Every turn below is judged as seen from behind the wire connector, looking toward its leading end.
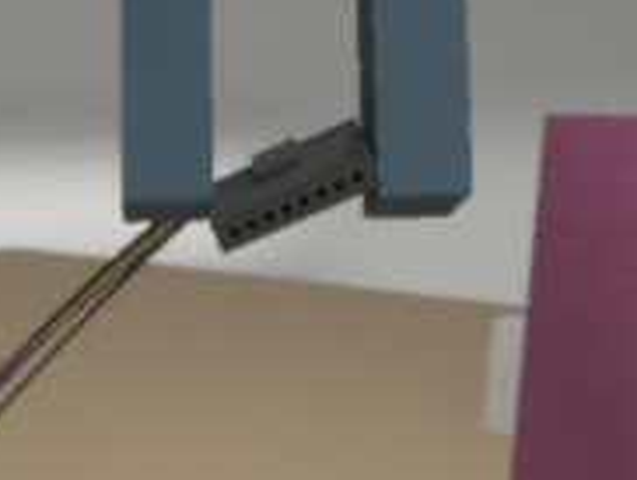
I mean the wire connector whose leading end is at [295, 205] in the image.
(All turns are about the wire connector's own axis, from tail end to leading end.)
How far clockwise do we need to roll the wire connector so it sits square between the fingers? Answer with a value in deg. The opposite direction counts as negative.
-25
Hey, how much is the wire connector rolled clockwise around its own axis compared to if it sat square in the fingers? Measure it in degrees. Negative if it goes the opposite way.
25
